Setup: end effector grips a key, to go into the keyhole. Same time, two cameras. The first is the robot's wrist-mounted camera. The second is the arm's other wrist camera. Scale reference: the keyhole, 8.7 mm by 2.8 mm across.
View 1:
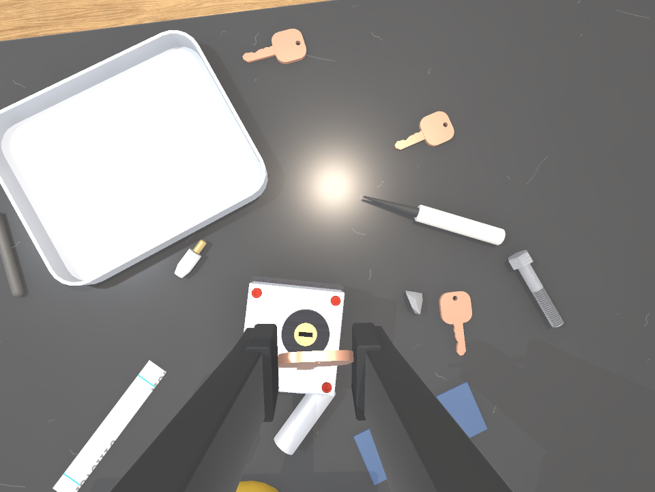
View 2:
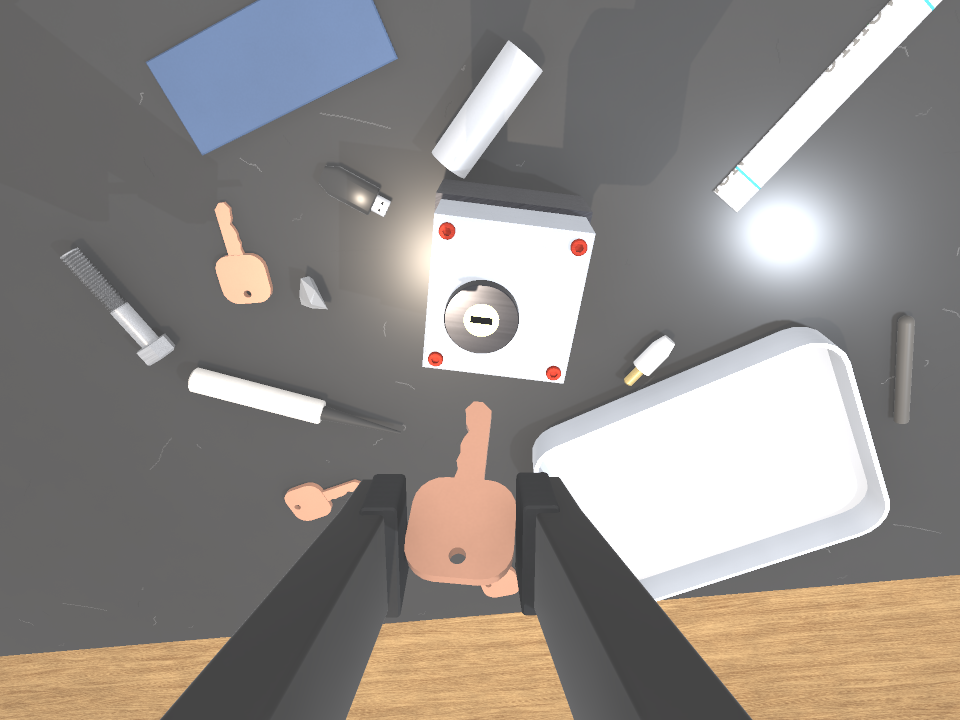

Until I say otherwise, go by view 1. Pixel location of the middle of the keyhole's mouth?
[305, 334]
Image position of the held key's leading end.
[305, 367]
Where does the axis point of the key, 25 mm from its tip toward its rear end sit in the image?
[311, 362]
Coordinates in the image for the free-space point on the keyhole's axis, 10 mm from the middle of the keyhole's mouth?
[305, 337]
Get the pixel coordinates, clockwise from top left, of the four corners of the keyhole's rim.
[298, 331], [312, 332], [312, 337], [298, 336]
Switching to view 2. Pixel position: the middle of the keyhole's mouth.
[481, 320]
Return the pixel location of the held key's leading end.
[478, 404]
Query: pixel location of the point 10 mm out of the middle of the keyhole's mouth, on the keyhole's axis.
[480, 330]
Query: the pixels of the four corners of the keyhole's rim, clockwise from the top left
[470, 315], [492, 318], [491, 325], [470, 322]
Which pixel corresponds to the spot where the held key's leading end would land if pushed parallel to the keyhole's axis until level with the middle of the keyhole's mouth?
[484, 315]
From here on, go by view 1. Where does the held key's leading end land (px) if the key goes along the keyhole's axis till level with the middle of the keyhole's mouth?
[303, 338]
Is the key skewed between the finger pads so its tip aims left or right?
Left
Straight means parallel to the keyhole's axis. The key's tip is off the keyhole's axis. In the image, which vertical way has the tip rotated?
Down
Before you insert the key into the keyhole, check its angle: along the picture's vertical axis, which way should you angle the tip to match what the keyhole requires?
Up
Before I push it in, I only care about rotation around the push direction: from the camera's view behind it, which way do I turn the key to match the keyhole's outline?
Clockwise
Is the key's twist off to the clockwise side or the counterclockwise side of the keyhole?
counterclockwise
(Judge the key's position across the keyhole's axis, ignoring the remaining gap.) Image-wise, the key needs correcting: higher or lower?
Higher
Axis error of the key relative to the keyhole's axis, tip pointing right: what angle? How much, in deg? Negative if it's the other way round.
-3.7
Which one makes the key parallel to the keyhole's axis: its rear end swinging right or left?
Left
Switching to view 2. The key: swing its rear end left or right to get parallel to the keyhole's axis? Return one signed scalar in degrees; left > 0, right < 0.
-2.6
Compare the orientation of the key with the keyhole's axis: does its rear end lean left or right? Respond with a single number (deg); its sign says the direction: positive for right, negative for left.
-2.6
